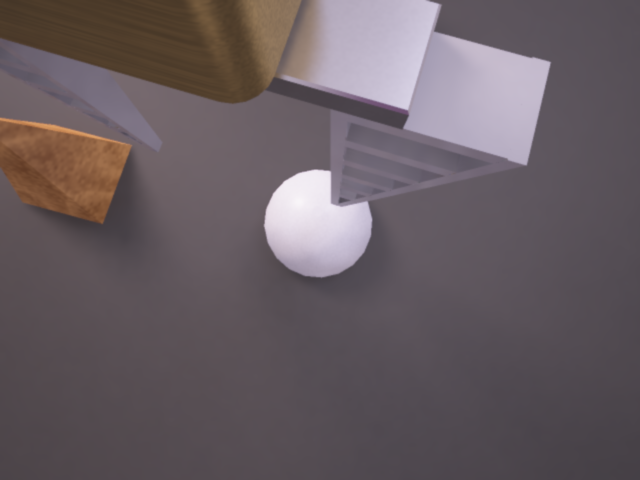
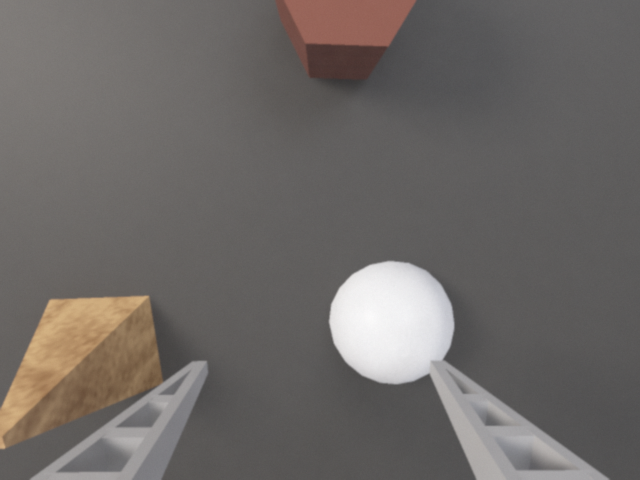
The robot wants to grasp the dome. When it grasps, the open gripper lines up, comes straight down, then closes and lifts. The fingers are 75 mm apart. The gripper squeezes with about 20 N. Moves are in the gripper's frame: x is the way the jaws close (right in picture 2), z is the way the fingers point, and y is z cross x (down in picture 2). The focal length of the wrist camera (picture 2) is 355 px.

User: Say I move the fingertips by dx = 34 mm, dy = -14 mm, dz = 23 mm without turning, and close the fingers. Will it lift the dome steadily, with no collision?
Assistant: No

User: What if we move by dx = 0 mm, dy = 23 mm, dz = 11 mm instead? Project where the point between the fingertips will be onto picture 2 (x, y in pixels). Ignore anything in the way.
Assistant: [318, 402]
